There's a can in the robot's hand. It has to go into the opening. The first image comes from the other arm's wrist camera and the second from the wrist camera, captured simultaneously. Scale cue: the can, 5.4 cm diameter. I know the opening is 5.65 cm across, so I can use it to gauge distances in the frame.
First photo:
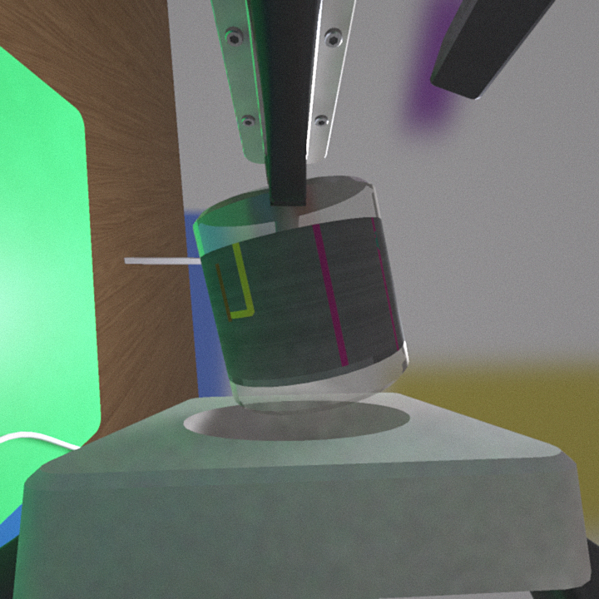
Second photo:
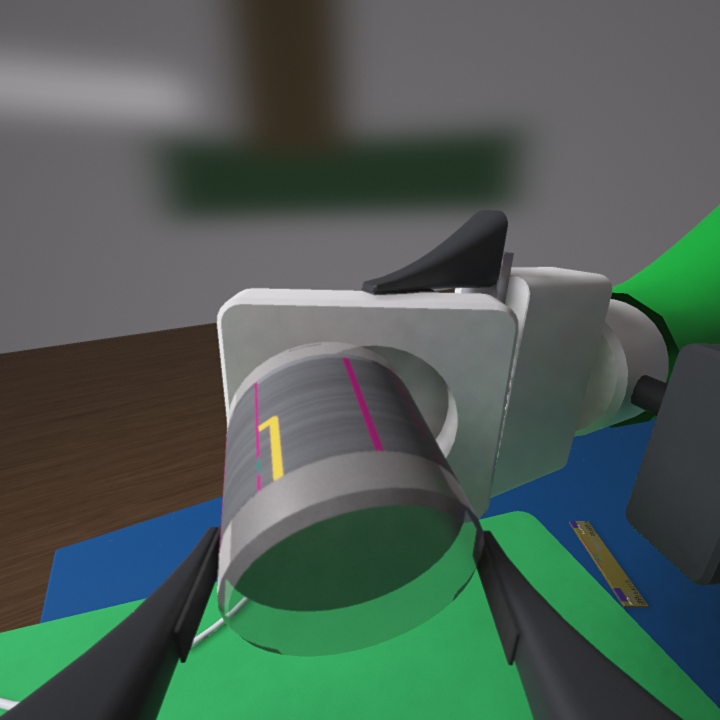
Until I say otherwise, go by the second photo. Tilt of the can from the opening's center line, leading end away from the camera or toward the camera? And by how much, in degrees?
11.5° toward
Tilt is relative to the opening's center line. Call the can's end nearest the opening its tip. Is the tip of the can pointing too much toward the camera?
Yes
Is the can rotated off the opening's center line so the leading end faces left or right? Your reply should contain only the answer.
left
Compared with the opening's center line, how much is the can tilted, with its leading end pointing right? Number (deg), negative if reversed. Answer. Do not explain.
-13.1
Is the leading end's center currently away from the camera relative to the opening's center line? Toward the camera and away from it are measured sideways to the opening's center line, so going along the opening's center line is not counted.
no
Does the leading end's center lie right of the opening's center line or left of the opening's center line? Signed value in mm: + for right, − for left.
-16.2
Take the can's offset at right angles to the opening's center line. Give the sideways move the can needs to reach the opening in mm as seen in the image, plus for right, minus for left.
+16.2 mm
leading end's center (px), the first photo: (320, 378)
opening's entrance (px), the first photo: (297, 414)
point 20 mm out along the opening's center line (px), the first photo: (295, 337)
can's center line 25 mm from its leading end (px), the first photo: (303, 300)
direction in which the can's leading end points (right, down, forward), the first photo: [0.21, 0.97, 0.08]
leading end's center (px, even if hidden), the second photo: (321, 416)
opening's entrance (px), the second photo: (372, 426)
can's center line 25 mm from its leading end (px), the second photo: (335, 478)
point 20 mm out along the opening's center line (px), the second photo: (374, 461)
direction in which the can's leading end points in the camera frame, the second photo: [-0.23, -0.53, 0.82]
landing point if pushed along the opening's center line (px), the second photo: (323, 404)
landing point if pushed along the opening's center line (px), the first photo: (321, 405)
